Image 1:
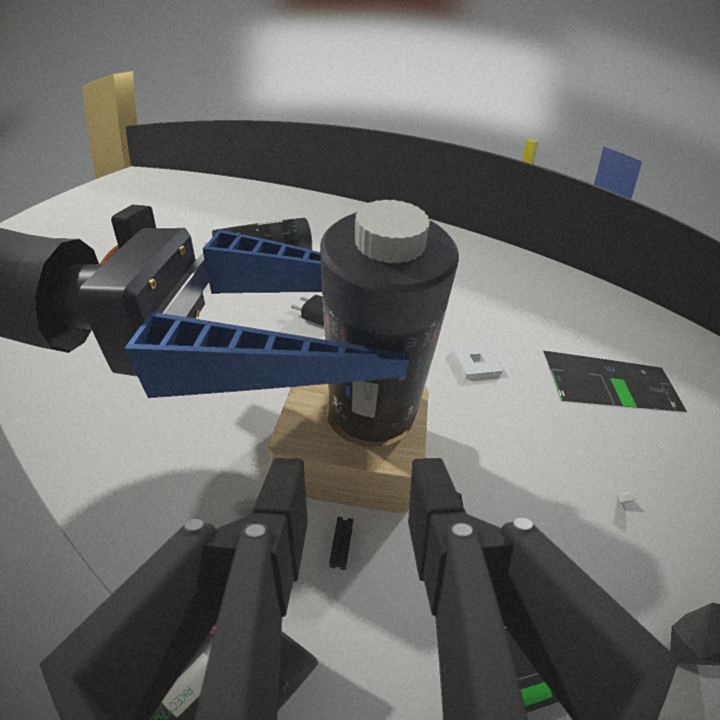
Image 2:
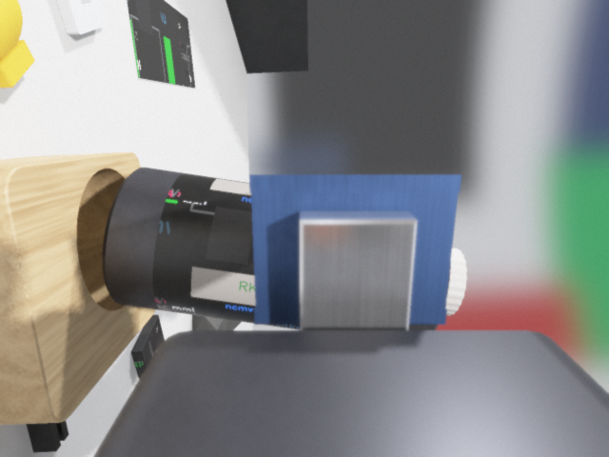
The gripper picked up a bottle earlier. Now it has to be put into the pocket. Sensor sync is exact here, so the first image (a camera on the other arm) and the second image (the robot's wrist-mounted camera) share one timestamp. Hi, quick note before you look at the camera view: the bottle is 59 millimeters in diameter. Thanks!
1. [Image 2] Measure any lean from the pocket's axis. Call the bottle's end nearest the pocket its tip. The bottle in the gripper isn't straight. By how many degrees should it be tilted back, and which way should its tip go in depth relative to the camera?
3°, tip away from the camera
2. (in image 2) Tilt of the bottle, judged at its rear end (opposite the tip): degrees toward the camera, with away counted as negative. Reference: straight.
-3°
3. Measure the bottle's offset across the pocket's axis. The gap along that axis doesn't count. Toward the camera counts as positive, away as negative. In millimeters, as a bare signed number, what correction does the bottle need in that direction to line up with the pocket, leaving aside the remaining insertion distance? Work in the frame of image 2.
1.2
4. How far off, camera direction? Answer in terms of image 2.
1.2 mm too far from the camera.
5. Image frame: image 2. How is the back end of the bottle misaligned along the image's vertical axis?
Tilted down
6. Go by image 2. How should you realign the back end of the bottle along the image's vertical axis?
Tilt it up
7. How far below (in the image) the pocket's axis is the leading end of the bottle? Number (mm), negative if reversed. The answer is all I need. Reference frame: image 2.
-1.5
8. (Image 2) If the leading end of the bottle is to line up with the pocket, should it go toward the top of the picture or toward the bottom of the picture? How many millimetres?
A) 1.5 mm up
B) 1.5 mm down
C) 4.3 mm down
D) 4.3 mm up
B
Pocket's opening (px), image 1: (370, 411)
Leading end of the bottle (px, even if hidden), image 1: (373, 403)
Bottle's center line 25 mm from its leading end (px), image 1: (376, 382)
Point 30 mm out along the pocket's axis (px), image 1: (374, 379)
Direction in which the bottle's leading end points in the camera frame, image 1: [-0.03, 0.61, 0.79]
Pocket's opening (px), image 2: (115, 239)
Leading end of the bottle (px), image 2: (132, 234)
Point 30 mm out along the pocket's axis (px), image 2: (185, 236)
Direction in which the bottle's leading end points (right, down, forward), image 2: [-0.99, -0.15, -0.04]
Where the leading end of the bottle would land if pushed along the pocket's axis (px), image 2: (116, 235)
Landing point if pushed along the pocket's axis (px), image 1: (372, 410)
